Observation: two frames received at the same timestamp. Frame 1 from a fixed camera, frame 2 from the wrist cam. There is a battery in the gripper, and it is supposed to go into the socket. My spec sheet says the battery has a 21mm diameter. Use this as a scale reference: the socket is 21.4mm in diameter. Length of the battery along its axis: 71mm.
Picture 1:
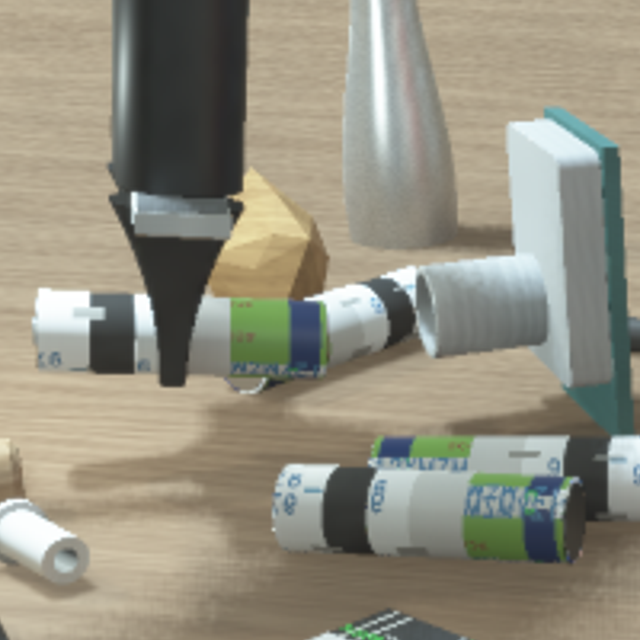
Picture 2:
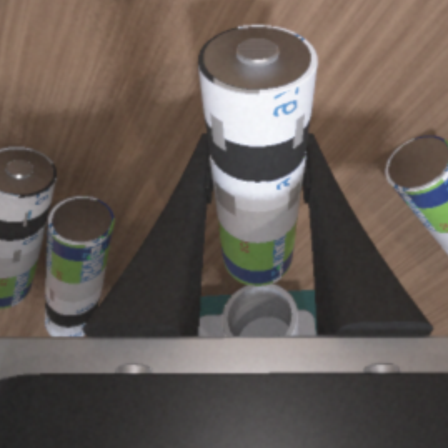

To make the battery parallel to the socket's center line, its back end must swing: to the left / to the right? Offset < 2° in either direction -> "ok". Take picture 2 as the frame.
left

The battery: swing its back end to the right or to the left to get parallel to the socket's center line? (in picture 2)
left

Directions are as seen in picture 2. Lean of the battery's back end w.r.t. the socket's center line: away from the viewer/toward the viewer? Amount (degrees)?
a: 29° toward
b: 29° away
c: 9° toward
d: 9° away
c

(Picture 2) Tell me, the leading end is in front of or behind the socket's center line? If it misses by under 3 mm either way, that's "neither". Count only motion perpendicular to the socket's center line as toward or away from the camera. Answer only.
behind
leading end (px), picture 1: [324, 340]
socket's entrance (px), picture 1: [425, 312]
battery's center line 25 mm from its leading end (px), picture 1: [225, 337]
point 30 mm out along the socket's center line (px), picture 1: [311, 326]
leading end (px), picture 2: [257, 253]
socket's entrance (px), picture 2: [259, 315]
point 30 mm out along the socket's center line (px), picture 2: [247, 261]
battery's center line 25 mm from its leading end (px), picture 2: [257, 204]
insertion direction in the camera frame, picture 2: [0.12, 0.77, 0.63]
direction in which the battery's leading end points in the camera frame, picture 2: [0.00, 0.68, 0.73]
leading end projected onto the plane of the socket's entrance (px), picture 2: [267, 300]
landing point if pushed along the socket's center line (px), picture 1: [424, 328]
